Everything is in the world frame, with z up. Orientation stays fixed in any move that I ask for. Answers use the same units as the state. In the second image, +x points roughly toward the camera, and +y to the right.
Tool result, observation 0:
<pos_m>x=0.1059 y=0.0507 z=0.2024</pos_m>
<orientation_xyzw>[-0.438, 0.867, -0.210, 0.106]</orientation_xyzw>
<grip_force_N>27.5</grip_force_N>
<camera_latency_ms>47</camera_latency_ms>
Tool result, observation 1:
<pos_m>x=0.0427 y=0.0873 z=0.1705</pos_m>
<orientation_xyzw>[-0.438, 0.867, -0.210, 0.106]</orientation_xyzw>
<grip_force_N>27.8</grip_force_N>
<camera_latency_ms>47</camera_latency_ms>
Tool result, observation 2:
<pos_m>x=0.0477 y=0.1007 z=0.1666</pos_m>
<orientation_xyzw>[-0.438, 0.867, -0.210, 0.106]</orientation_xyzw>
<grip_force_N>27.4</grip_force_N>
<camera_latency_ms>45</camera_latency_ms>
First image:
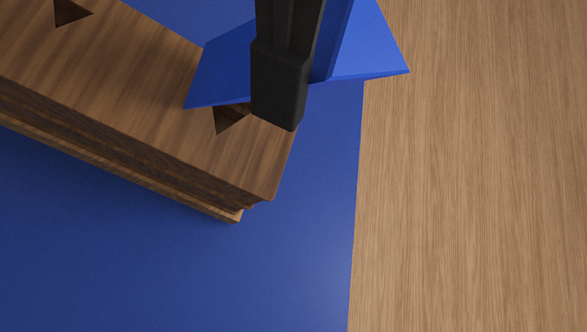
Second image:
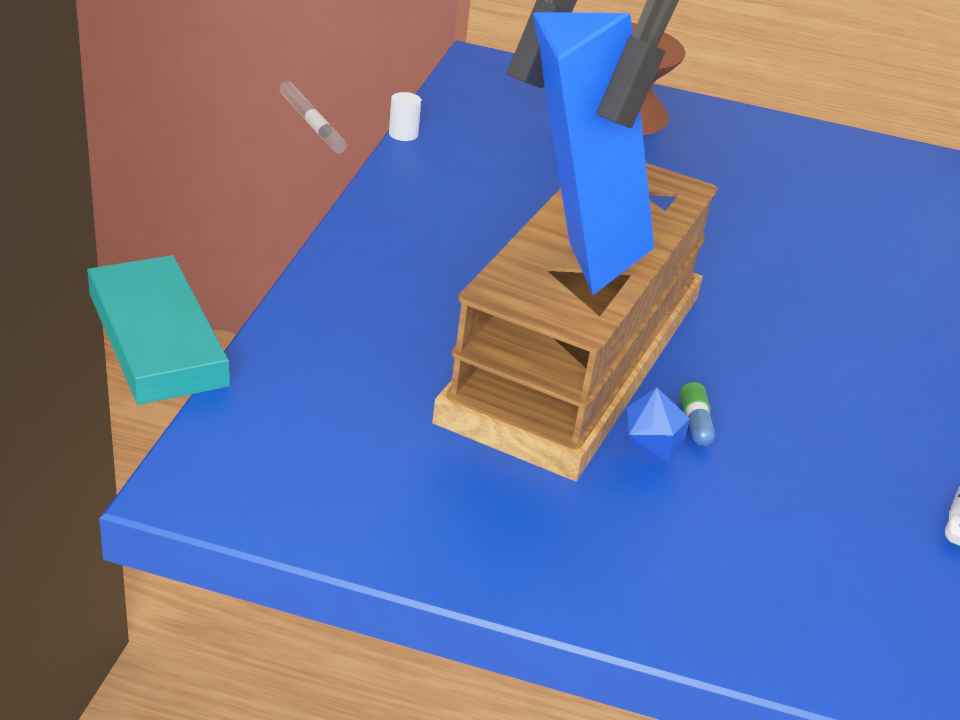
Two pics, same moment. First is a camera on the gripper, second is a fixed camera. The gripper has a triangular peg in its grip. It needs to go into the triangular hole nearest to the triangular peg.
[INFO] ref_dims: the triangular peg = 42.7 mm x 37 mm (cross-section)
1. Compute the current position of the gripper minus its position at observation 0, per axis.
x=-0.0582 y=0.0500 z=-0.0358

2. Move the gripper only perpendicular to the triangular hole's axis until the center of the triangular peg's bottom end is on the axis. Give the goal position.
x=0.0612 y=0.0944 z=0.1666
